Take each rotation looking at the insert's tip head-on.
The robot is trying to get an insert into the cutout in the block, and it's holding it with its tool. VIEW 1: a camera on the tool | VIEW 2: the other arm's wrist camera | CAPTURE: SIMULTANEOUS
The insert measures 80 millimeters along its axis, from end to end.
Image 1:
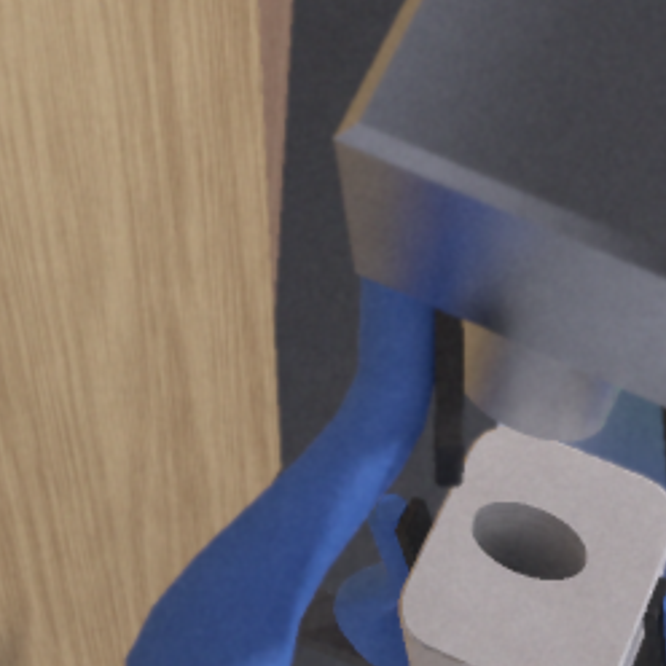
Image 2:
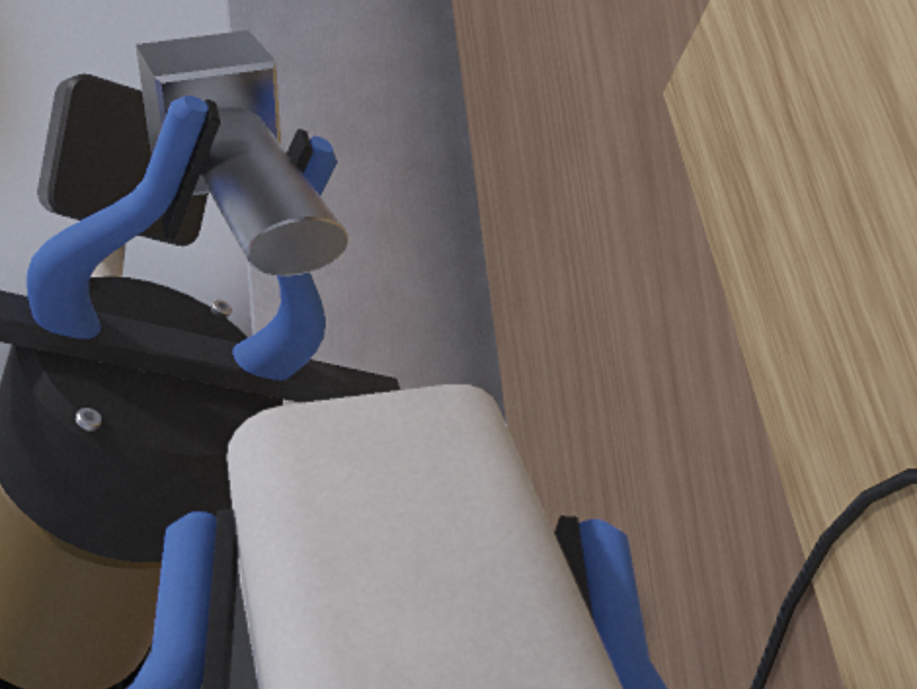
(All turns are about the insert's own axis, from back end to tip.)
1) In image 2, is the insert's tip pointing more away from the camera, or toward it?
toward

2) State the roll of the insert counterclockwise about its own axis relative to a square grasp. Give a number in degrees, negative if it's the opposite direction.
+24.2
